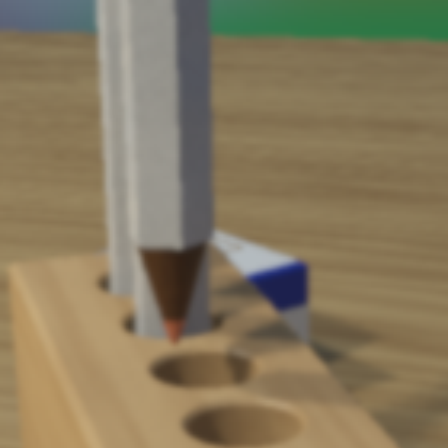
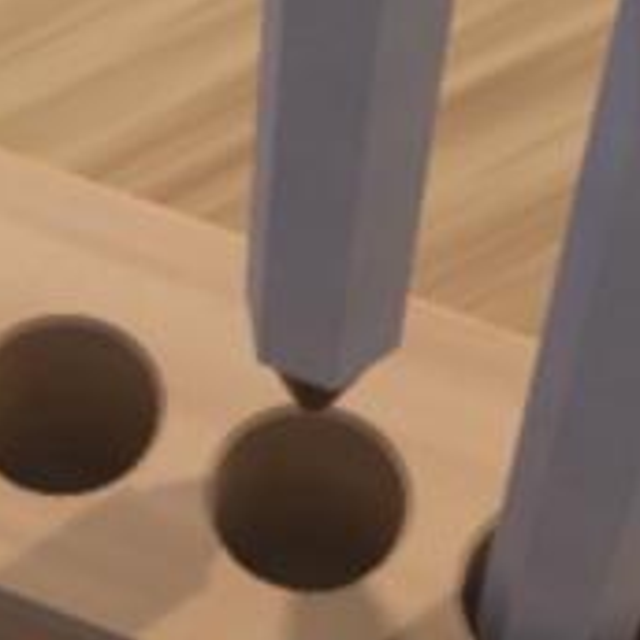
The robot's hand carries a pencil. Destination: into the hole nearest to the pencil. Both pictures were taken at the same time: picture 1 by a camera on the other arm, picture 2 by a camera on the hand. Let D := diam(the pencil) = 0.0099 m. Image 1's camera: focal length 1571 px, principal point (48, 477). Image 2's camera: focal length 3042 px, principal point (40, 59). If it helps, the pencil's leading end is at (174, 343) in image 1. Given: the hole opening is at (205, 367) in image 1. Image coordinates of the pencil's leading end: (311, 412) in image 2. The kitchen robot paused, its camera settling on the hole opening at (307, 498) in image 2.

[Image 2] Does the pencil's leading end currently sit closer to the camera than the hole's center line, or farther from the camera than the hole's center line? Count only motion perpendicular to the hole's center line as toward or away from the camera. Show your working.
Image 2: bottom at (311, 412), hole at (307, 498)
Image 1: bottom at (174, 343), hole at (205, 367)
Let g be the gap along the axis, d the offset away from image 2's camera, and s the offset to the right in image 2
s ≈ -0.3 mm
In image 2 it looks 5.4 mm out along the axis: 0.42 g + 0.91 d = 5.4
In image 1 it looks 2.8 mm out along the axis: 0.93 g - 0.18 d + 0.32 s = 2.8
Solving: g = 3.9 mm, d = 4.1 mm
Answer: farther
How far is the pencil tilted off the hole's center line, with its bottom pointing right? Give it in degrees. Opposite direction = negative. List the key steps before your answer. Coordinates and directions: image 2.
Bottom at (311, 412)
30 mm back along its center line: (337, 171)
If it were straight, that would be at (336, 171)
The difference has a component of 1.8 px right
At about 18.22 px/mm, that's 1.8 / 18.22 = 0.1 mm
Its upper end leans asin(0.1 / 30) = 0° that way
Answer: 0
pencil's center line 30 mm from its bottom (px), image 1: (166, 80)
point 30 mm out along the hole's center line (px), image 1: (200, 111)
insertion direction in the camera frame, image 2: [0.03, 0.54, 0.84]
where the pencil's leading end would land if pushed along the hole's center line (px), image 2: (309, 439)
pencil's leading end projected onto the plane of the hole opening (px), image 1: (175, 375)
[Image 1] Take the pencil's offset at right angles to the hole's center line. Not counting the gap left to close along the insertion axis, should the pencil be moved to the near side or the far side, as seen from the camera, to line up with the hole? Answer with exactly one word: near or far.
far
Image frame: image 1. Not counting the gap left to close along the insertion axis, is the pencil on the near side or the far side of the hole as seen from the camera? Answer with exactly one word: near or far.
near
